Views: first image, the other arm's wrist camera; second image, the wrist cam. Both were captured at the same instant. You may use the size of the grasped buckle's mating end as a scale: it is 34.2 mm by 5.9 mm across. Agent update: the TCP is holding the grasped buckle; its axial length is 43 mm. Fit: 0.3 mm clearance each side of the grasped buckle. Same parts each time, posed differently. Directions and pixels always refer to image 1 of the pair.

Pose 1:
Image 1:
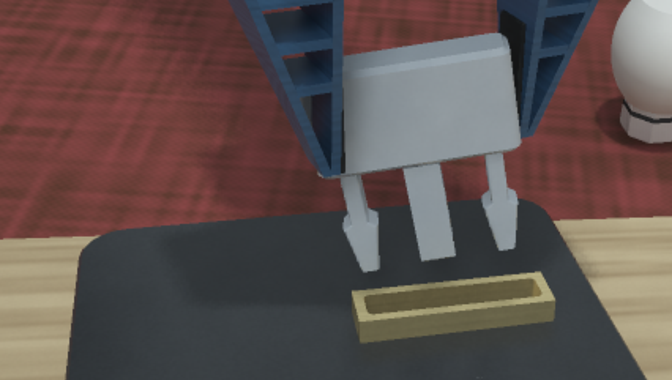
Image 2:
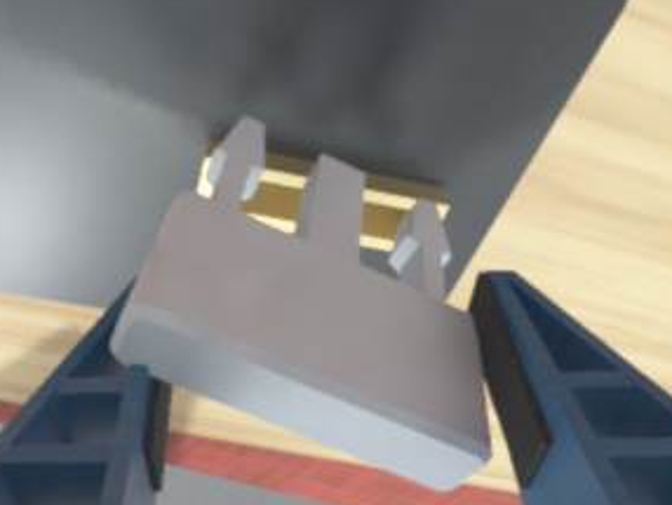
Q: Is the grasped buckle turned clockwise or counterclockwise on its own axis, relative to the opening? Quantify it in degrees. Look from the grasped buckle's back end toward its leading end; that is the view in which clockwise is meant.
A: 9.0° clockwise
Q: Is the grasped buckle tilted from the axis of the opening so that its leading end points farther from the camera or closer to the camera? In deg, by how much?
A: 2.7° farther
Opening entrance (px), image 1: [453, 295]
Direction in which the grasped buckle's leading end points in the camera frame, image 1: [0.12, 0.79, 0.60]

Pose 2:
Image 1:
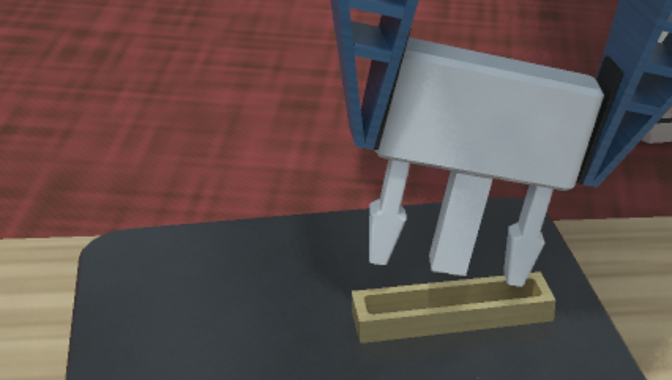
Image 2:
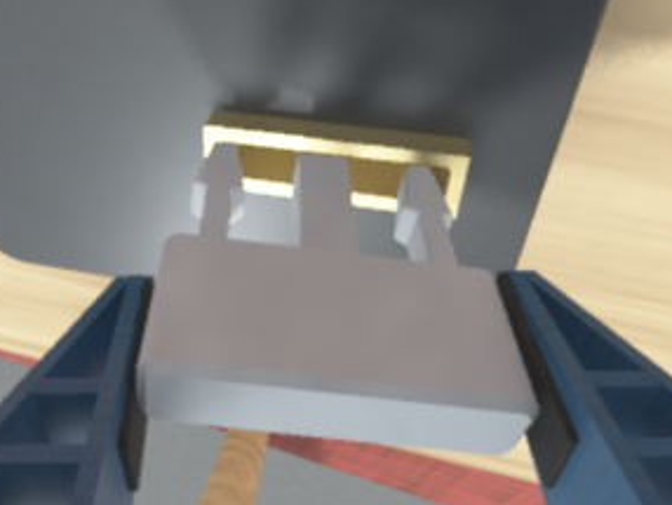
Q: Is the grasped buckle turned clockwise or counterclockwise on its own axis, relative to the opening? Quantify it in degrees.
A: 7.8° clockwise
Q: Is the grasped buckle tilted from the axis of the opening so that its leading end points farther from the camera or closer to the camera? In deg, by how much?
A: 3.2° closer
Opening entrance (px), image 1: [453, 295]
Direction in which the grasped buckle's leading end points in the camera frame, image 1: [-0.25, 0.83, 0.49]

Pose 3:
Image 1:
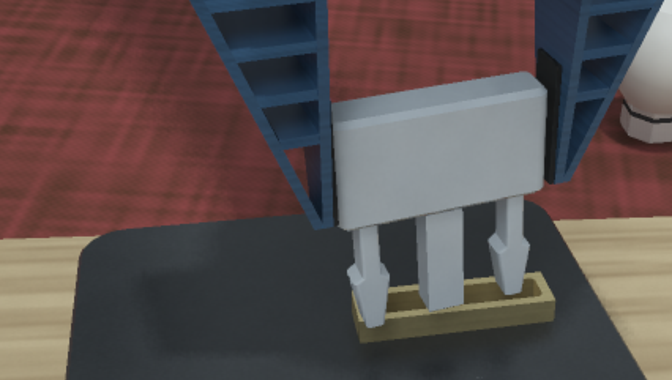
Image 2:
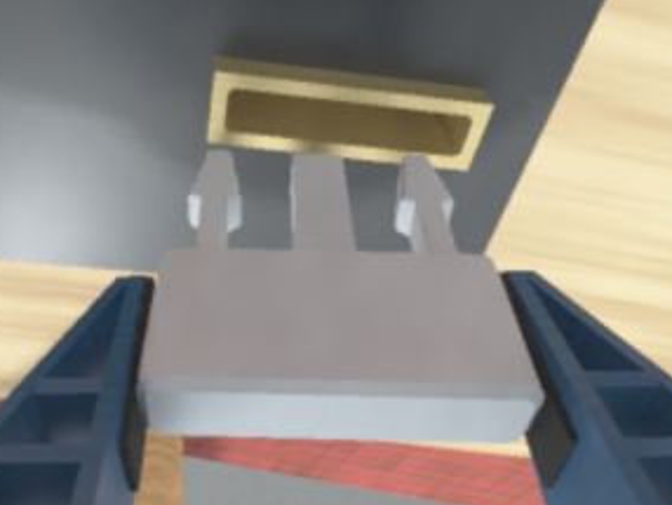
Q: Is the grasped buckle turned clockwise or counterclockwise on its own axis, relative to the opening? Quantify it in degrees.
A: 7.4° counterclockwise
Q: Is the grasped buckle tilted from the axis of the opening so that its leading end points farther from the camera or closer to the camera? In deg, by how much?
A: 2.7° farther
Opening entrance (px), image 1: [453, 295]
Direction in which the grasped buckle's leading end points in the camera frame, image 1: [-0.01, 0.80, 0.60]

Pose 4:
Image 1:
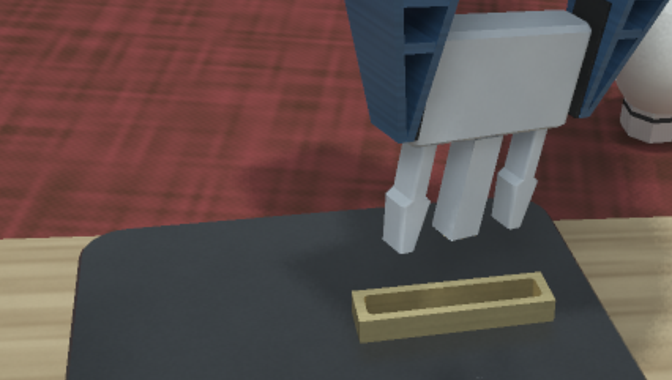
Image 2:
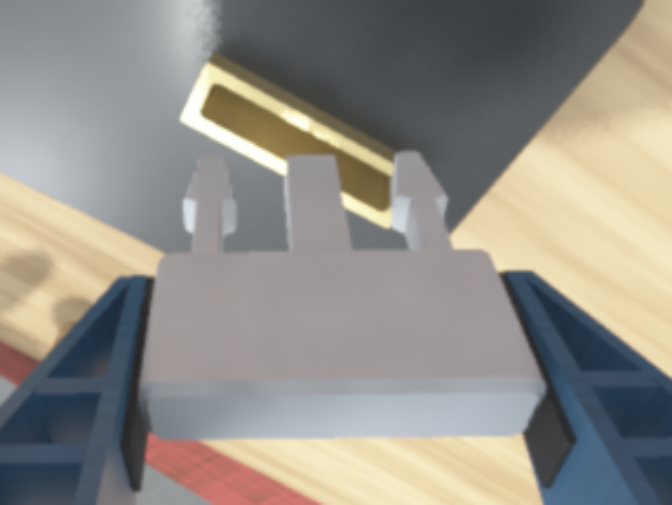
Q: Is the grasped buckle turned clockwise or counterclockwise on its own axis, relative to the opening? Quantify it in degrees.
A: 26.5° counterclockwise
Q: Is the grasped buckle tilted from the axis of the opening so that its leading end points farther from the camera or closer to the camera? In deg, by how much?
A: 1.8° closer
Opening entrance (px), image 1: [453, 295]
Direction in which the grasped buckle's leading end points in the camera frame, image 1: [-0.23, 0.82, 0.52]
